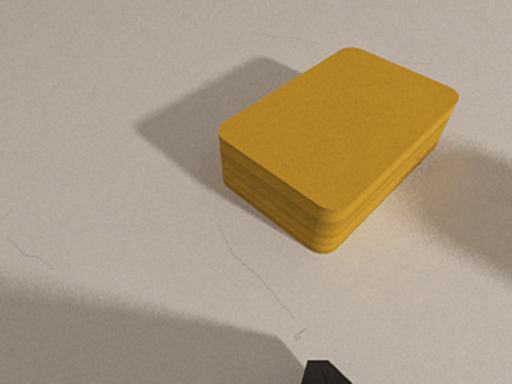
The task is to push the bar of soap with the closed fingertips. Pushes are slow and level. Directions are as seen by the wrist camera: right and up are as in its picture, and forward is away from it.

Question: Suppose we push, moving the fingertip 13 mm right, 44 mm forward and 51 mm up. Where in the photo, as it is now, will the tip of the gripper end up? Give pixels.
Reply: [332, 192]

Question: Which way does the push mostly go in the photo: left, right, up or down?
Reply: up

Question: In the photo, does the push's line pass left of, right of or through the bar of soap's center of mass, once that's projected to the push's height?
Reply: Through it

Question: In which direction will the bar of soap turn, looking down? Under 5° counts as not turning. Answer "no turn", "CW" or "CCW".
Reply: no turn
